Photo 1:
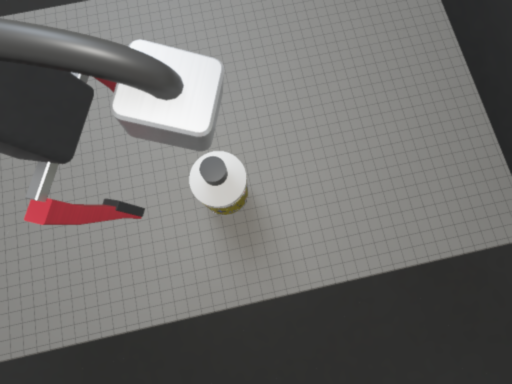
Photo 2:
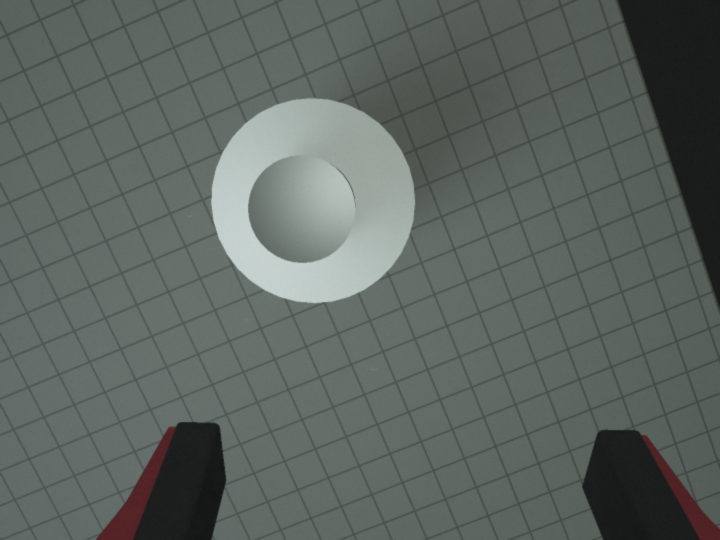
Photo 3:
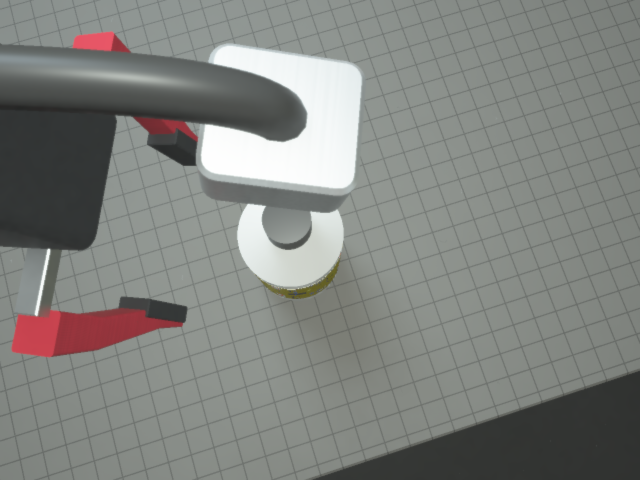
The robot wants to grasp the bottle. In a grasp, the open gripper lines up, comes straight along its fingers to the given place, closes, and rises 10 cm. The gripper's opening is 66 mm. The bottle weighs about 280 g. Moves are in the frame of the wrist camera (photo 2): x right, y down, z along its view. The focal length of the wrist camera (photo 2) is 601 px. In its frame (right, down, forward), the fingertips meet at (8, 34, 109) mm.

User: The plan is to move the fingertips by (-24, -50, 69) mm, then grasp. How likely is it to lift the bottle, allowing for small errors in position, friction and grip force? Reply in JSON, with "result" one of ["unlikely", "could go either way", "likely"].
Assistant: {"result": "likely"}

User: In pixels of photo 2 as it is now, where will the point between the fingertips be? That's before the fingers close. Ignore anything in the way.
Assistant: (308, 213)

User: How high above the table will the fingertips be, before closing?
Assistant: 120 mm

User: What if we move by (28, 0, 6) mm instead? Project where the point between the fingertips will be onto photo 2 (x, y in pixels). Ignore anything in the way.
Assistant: (548, 446)

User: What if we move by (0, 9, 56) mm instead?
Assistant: (390, 425)

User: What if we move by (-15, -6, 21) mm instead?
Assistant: (327, 395)

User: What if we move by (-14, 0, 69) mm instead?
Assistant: (341, 383)
